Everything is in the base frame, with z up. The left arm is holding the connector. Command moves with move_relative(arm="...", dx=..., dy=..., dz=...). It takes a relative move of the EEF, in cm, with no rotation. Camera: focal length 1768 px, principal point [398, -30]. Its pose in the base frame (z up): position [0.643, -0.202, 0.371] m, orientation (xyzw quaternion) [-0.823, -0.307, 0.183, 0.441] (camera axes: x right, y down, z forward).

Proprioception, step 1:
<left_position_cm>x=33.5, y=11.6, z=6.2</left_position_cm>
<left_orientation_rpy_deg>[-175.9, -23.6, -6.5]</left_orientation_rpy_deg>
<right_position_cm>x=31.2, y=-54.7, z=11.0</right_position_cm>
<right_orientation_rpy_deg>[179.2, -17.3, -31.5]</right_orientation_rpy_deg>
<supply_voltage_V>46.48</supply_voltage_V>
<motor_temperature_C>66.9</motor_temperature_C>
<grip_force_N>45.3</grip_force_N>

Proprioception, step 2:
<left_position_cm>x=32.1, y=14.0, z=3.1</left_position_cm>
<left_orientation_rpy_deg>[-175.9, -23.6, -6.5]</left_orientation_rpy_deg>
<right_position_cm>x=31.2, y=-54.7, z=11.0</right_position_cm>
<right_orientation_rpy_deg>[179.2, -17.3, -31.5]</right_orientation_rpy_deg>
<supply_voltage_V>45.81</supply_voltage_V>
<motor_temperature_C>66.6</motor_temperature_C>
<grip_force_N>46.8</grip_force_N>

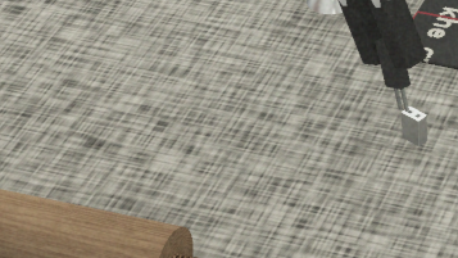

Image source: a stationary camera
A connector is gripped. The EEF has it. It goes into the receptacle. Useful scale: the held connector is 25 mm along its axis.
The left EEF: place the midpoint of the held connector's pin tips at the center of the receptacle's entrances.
move_relative(arm="left", dx=0.0, dy=0.4, dz=-0.4)
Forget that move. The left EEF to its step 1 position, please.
move_relative(arm="left", dx=1.4, dy=-2.4, dz=3.1)
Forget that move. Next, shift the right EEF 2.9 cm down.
move_relative(arm="right", dx=0.0, dy=0.0, dz=-2.9)
